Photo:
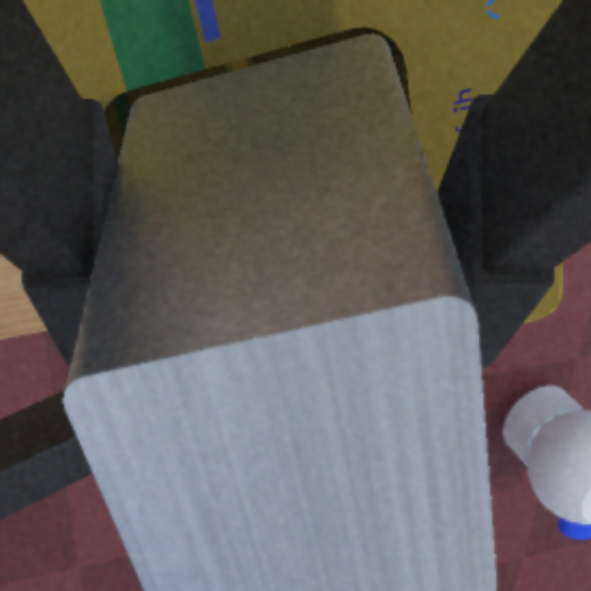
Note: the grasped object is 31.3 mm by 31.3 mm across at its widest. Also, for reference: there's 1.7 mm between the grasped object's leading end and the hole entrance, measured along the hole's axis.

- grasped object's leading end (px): [280, 199]
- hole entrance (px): [272, 219]
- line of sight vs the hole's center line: 23 degrees
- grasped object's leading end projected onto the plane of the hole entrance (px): [280, 193]
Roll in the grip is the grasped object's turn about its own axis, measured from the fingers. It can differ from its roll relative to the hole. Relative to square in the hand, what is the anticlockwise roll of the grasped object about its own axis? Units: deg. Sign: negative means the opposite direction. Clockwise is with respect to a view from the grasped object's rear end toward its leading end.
13
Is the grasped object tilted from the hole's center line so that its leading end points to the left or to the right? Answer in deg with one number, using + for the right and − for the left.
0
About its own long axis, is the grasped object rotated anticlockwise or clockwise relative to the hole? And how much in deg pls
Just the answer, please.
0 degrees
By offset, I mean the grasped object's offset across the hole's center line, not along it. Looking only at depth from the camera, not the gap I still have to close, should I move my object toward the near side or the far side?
Toward the far side.
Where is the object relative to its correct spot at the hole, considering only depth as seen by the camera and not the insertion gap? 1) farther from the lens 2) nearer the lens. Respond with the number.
2
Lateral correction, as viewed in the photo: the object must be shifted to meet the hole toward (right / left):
Left
